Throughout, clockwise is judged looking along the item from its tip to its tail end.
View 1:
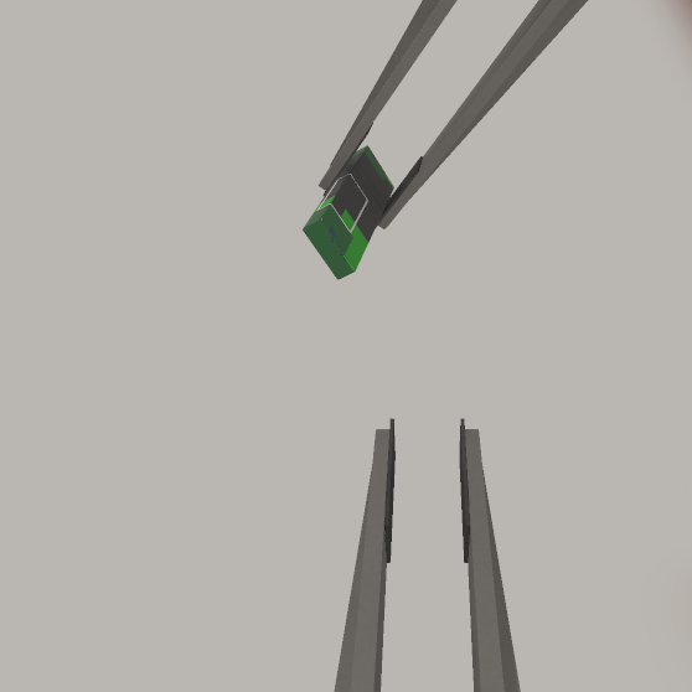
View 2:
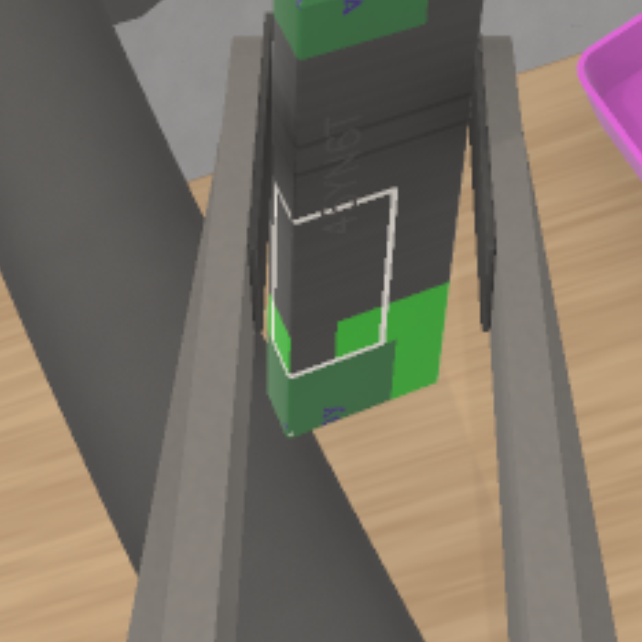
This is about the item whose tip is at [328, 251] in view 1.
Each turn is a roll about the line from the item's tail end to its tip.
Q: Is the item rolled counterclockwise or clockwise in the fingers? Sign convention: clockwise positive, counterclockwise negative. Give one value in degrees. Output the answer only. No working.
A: 24

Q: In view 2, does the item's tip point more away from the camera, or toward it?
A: away

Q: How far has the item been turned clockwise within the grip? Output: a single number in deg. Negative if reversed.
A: 24

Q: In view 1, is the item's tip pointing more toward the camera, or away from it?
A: toward
